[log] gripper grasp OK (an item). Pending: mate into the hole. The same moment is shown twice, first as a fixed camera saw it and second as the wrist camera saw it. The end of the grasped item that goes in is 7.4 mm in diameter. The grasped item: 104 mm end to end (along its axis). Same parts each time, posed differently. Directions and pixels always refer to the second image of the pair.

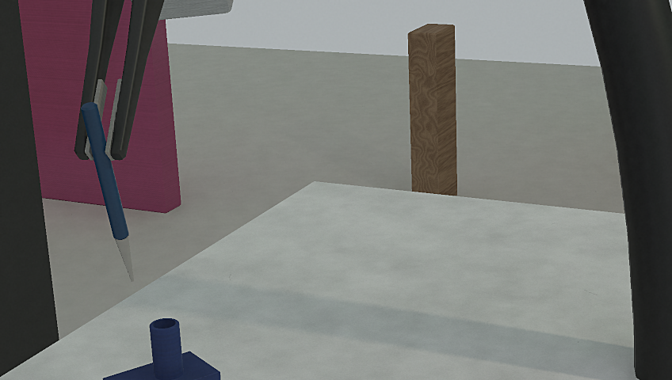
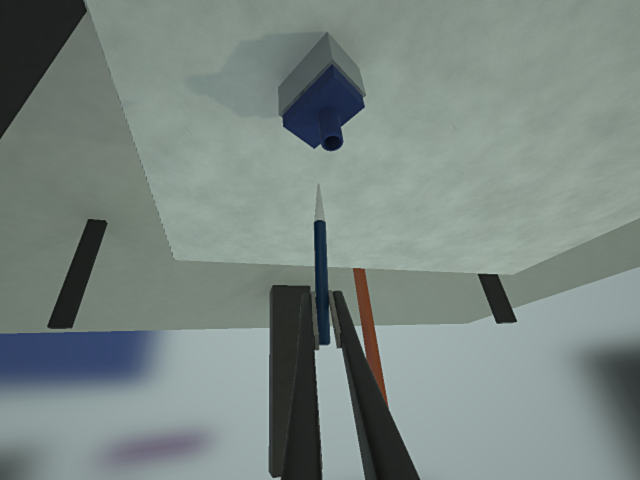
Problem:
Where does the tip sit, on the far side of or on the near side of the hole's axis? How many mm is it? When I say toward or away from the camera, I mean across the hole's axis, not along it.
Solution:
Far side, 8.0 mm
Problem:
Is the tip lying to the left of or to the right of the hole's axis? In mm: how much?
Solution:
Left, 13.0 mm
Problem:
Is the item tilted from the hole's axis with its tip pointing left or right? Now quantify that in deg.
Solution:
Right, 4°
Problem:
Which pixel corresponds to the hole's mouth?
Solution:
[332, 143]
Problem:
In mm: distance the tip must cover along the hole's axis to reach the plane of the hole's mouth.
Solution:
28.5 mm

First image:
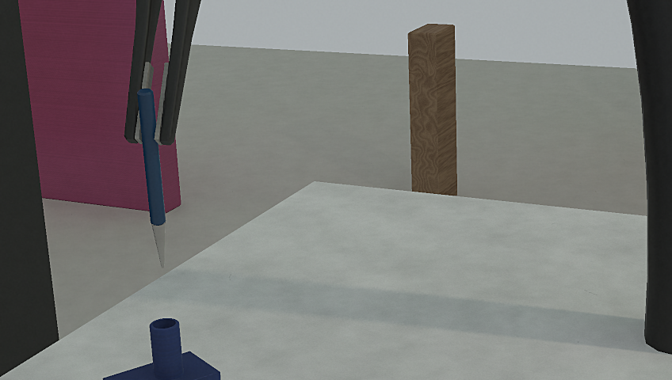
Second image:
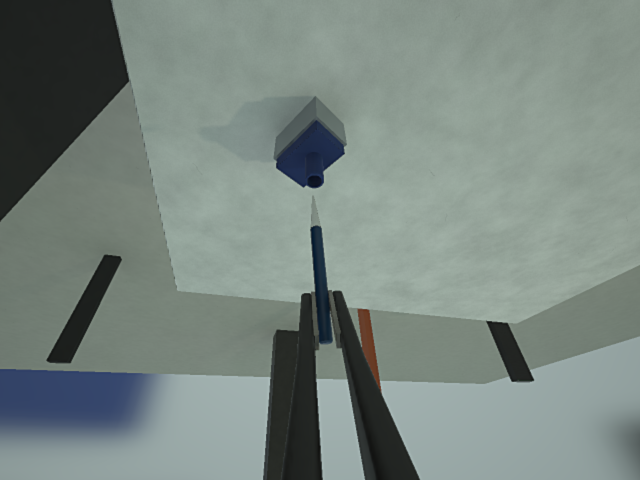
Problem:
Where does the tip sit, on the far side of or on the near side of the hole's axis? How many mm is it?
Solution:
Near side, 10.1 mm
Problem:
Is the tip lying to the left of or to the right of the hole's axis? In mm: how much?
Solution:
Left, 1.4 mm
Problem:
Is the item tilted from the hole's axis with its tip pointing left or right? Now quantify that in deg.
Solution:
Left, 3°
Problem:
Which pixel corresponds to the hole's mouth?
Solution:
[314, 181]
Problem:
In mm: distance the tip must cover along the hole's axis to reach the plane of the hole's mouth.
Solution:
29.0 mm

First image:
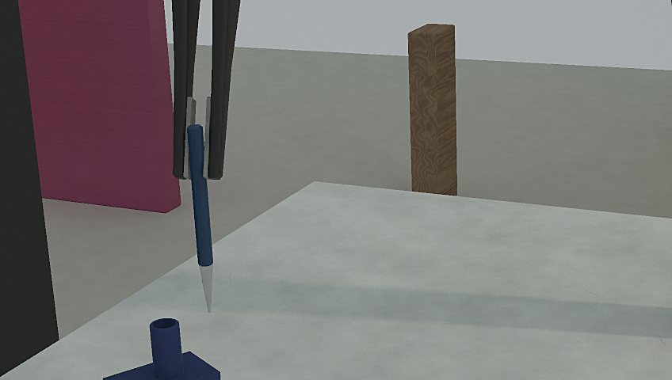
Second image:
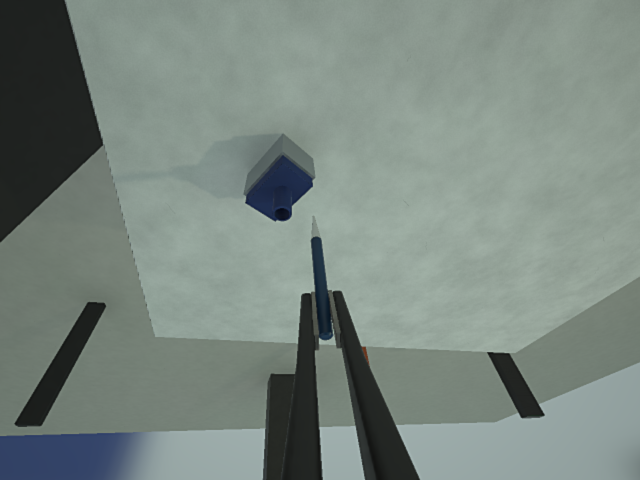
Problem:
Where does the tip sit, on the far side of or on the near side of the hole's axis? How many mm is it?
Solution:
Near side, 2.7 mm
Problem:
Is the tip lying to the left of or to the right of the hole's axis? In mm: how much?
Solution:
Right, 25.6 mm
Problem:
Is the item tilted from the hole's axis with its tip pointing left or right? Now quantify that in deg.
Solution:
0°
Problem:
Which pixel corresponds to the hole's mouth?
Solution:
[282, 214]
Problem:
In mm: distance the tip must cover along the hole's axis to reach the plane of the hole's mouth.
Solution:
6.8 mm

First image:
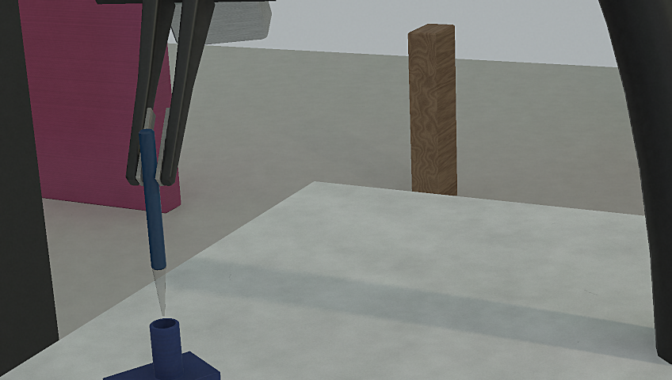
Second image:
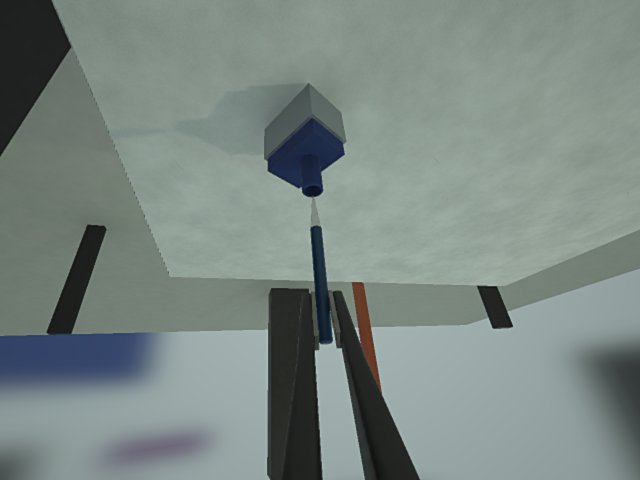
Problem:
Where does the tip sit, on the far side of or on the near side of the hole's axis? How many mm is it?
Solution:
0.0 mm
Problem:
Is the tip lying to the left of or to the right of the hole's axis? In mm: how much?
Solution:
0.0 mm
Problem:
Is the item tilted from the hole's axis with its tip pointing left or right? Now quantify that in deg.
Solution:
0°
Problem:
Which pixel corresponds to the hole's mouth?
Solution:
[312, 191]
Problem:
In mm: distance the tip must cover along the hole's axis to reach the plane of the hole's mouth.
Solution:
4.8 mm
